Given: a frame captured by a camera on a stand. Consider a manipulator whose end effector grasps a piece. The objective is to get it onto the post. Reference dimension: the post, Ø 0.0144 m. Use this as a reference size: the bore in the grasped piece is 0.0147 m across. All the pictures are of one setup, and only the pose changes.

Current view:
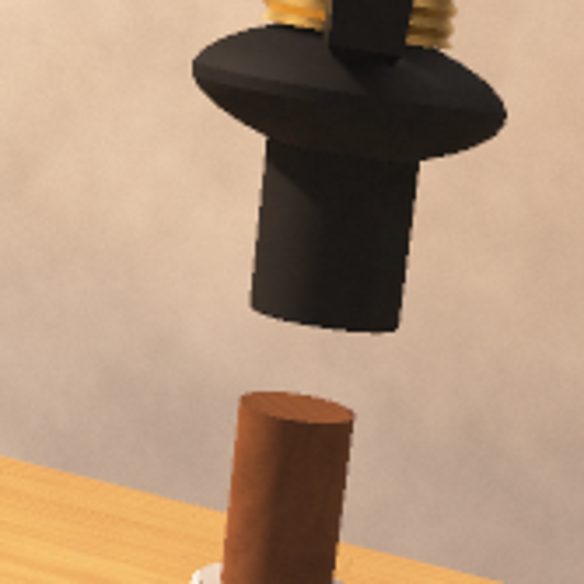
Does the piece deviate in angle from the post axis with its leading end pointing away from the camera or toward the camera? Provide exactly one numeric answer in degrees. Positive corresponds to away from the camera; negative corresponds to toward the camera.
-4

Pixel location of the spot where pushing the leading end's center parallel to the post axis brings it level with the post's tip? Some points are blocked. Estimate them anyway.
(314, 400)

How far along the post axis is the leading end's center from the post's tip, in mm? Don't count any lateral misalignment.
10.3 mm

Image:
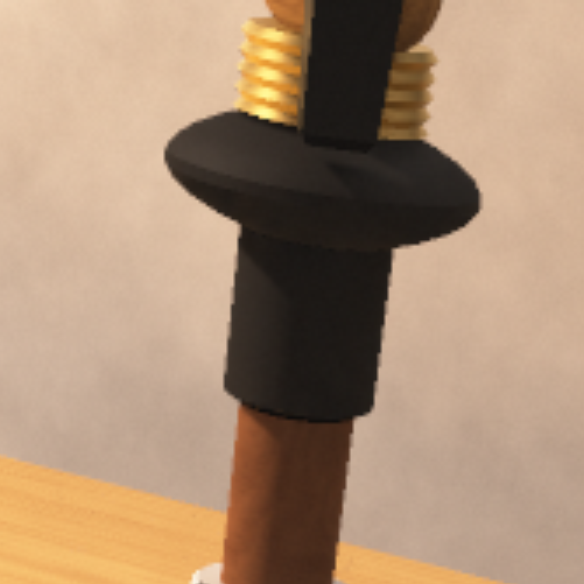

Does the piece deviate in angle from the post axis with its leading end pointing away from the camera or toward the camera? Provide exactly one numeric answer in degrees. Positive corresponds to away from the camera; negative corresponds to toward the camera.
0

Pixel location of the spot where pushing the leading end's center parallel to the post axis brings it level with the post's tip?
(297, 407)

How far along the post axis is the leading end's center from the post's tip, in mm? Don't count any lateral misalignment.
1.0 mm

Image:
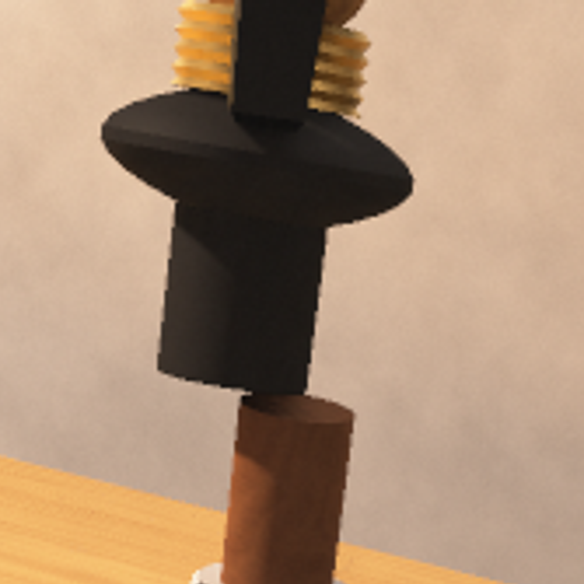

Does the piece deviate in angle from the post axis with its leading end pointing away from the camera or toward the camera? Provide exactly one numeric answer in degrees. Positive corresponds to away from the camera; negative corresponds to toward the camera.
-8

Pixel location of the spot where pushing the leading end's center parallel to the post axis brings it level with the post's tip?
(230, 392)

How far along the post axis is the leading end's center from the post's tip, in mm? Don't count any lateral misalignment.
1.4 mm

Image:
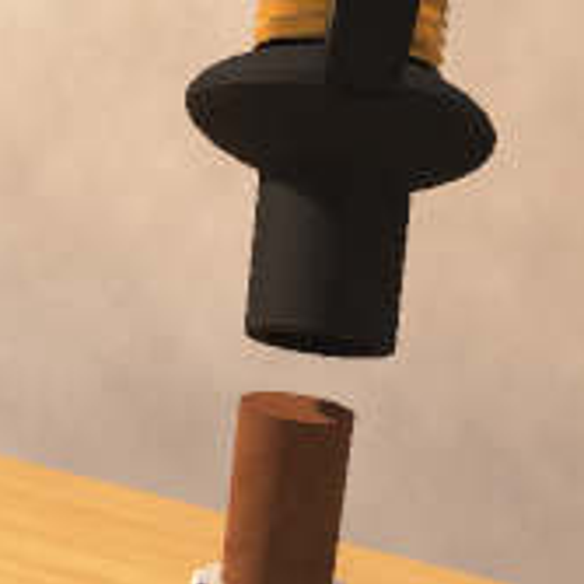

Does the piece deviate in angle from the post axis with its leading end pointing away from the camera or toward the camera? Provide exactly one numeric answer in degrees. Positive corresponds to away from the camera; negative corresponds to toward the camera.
-20

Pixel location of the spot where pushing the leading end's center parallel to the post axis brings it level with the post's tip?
(312, 408)

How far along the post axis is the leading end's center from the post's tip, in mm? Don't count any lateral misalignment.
8.0 mm
